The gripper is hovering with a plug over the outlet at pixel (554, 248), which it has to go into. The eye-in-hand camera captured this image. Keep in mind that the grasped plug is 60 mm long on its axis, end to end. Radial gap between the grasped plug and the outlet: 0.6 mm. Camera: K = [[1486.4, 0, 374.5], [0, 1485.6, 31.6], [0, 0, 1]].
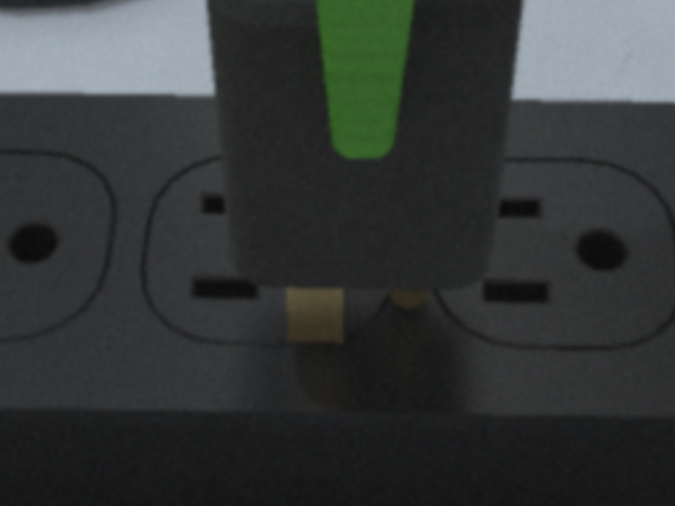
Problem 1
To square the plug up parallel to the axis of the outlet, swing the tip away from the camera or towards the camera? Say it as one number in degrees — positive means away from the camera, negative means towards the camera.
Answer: 0
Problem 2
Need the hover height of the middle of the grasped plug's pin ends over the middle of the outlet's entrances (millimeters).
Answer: 1.2
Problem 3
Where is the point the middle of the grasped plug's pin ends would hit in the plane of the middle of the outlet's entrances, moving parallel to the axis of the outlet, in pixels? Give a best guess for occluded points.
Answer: (360, 298)
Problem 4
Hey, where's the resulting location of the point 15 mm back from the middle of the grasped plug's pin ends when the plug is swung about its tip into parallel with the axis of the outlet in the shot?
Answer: (361, 217)
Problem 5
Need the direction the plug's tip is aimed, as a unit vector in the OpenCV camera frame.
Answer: [-0.02, 0.69, 0.72]
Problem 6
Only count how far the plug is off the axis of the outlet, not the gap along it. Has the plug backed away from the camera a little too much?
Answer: No
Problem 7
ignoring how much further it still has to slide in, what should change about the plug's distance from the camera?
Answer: make it farther
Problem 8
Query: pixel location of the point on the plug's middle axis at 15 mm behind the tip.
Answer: (361, 217)
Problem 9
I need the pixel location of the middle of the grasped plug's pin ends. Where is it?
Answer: (360, 292)
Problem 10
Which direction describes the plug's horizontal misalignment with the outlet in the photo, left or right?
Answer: Left
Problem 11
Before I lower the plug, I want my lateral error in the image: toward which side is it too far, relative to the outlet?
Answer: The left.
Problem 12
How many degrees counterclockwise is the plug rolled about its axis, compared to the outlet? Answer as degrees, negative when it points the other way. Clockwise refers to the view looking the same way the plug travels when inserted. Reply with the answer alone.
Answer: 0
